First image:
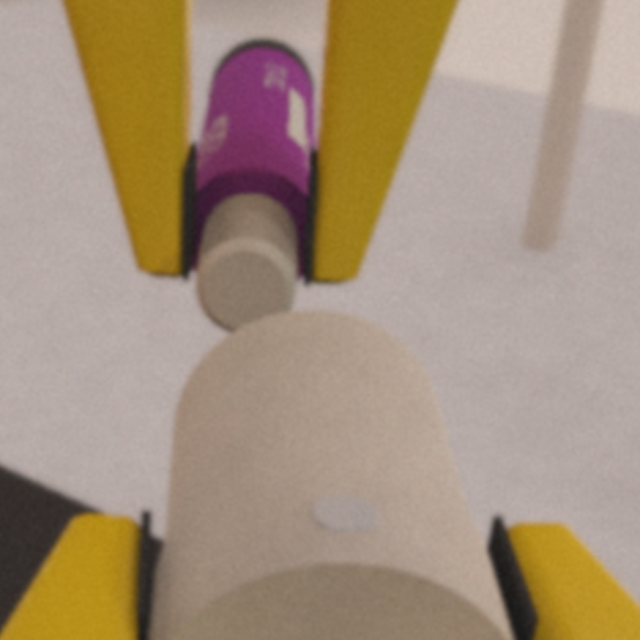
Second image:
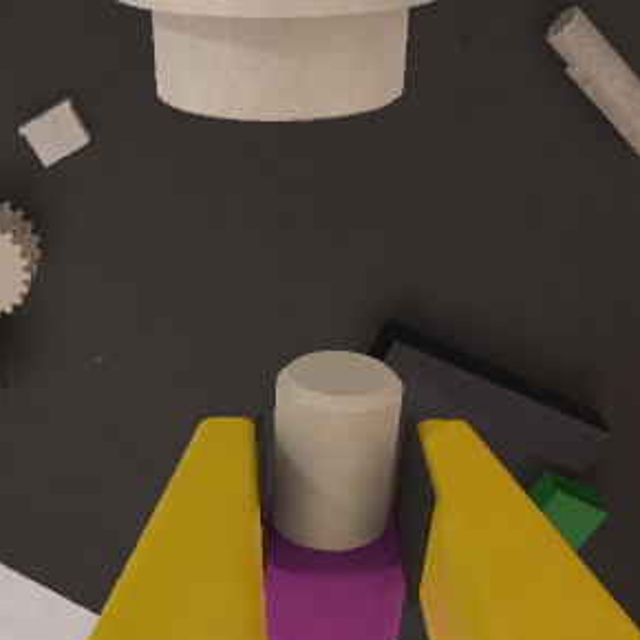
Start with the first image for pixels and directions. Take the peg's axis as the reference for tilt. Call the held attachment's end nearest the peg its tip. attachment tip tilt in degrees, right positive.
-2
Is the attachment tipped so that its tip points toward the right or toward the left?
Its tip points toward the left.
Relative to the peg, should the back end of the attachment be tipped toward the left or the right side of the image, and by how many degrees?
Toward the left side, 2 degrees
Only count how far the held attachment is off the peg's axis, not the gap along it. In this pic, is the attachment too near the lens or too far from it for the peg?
Too far
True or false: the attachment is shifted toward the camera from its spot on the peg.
False
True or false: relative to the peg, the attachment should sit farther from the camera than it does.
False
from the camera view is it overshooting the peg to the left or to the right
to the right
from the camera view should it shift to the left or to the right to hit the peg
to the left
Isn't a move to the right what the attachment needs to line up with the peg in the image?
No
